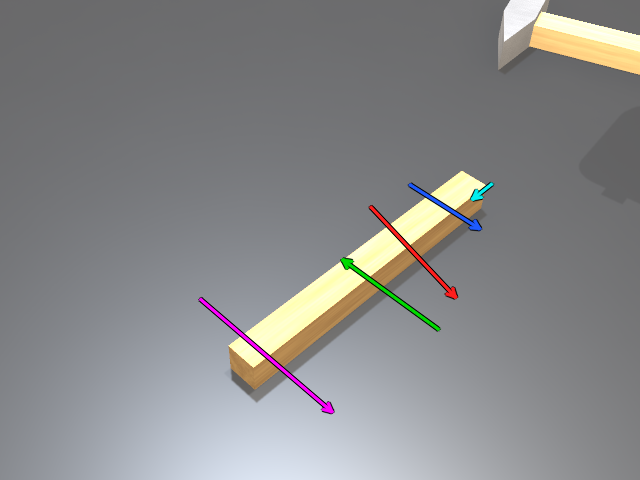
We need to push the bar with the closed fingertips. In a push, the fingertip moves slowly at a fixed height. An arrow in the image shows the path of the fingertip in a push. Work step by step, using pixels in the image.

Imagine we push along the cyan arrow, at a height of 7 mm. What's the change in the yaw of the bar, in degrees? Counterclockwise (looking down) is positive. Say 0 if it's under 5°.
Center of mass: (368, 269)
Path: (491, 184) to (472, 198)
Looking along the push, its line passes 4 mm left of the center of mass.
That leaves almost no lever to turn it.
Answer: 0
